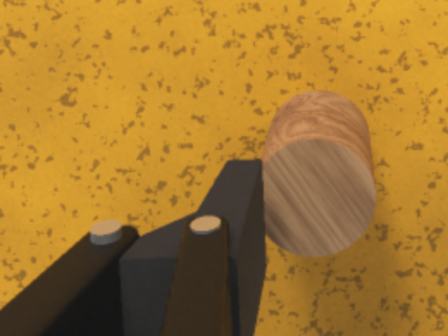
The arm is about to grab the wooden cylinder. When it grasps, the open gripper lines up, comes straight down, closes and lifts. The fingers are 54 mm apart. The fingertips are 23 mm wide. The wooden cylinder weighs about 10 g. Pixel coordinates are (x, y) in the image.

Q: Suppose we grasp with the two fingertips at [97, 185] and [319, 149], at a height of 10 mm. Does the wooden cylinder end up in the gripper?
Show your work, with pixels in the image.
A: Way in: a finger hits the wooden cylinder at [358, 234].
Answer: No
